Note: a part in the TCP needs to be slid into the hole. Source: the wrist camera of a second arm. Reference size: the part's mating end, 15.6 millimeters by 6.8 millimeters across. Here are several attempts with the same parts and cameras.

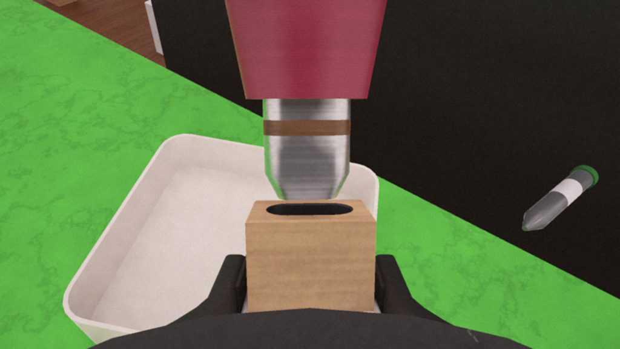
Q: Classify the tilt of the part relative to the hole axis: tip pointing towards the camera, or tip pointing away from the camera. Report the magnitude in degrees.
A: 0°
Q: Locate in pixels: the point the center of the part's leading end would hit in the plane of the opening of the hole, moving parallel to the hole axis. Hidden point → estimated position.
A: (307, 219)

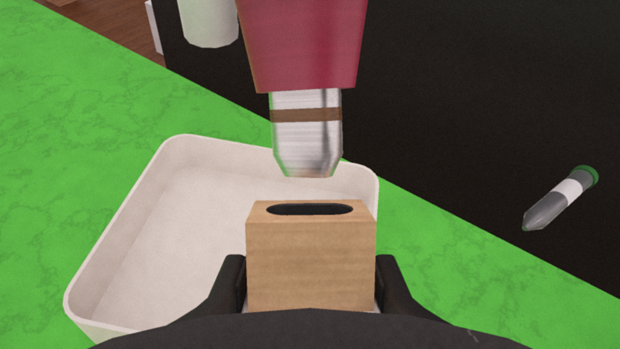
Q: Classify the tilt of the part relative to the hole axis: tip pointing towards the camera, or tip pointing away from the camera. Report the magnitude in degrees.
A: 0°
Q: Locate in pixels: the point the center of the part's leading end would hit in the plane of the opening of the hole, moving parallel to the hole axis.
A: (308, 204)

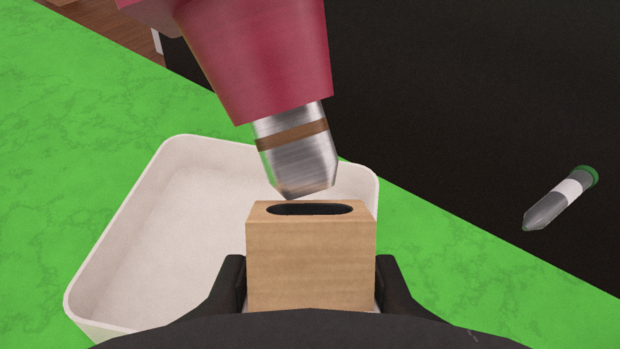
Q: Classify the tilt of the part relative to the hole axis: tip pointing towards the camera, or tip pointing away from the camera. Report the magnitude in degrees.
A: 0°
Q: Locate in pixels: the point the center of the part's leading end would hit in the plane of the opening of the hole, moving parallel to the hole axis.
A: (310, 204)

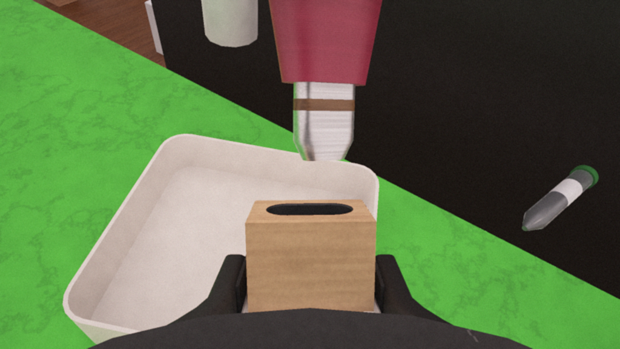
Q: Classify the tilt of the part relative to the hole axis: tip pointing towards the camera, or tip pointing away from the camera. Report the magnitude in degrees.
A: 1° towards
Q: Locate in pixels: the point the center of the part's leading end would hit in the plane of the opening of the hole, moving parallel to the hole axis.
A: (323, 192)

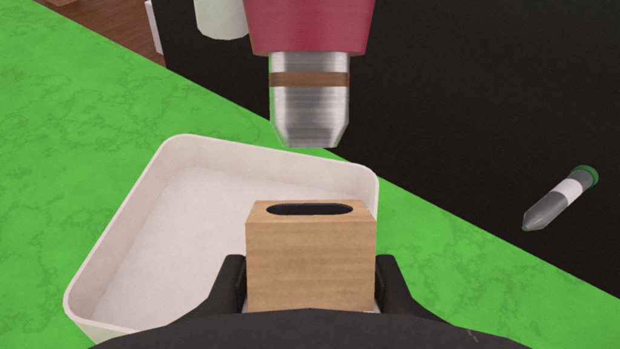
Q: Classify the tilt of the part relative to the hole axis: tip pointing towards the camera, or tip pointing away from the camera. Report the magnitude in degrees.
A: 0°
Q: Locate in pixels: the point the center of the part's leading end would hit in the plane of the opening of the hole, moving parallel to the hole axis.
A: (309, 208)

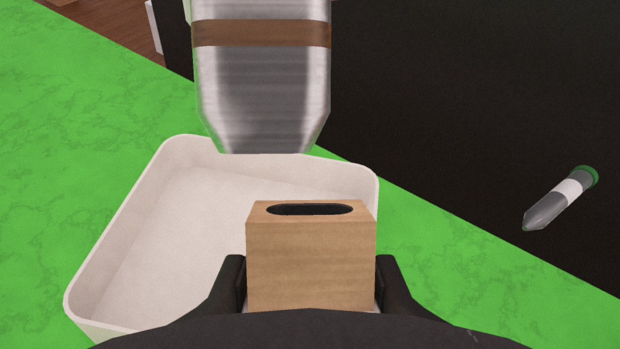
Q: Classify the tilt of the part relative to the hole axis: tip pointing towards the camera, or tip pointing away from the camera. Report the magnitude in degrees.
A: 0°
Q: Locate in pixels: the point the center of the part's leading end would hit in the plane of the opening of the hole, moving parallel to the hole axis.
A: (268, 275)
